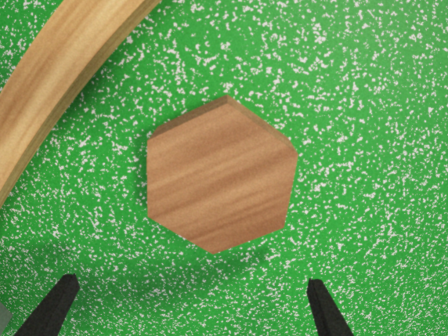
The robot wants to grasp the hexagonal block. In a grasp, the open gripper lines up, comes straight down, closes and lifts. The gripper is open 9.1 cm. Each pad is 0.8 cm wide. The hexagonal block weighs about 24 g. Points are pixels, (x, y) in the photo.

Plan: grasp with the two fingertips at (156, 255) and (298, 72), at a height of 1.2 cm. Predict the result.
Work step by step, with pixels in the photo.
Way in: clear.
The fingers overlap it by 0.6 cm from their tips.
Width at the pads: 5.0 cm
Once gripped, the pads press on it head-on.
Weight: about 24 g
Center of mass: (219, 176), 0.2 cm horizontally from the middle of where it's gripped
The pads can hold that.
Answer: It's held firmly, and lifts cleanly.
